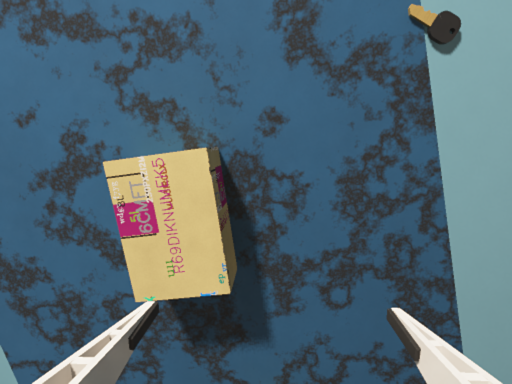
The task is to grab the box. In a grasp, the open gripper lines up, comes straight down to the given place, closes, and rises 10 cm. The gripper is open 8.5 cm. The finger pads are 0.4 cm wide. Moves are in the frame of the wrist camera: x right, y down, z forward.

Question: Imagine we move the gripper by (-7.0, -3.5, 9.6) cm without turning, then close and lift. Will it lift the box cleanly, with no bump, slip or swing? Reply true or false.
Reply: true

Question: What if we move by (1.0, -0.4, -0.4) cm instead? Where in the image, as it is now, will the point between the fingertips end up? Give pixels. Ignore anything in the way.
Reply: (299, 303)

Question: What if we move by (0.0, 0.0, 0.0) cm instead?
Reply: (270, 309)

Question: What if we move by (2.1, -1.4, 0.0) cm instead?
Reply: (325, 272)

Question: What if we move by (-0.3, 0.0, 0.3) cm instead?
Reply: (261, 306)
